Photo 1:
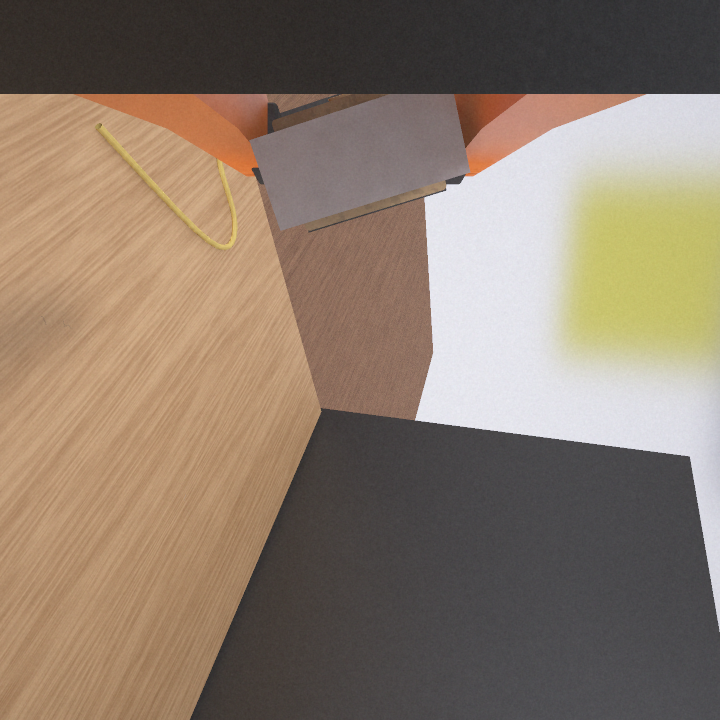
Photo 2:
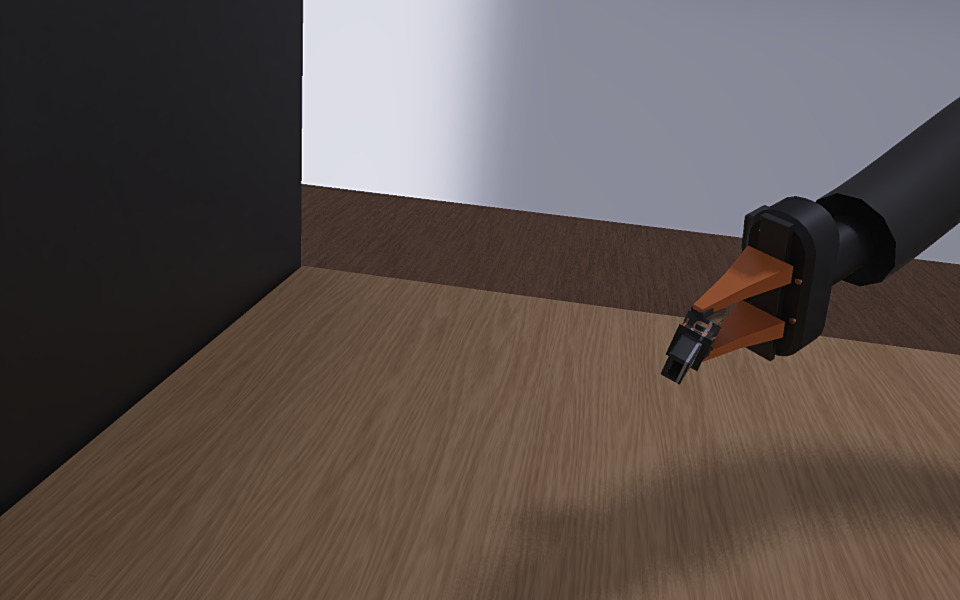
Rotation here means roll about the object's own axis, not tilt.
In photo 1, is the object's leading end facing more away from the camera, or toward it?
away

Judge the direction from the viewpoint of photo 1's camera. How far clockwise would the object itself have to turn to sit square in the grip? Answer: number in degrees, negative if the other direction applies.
17

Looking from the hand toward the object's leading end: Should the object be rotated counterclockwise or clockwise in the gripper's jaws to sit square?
clockwise
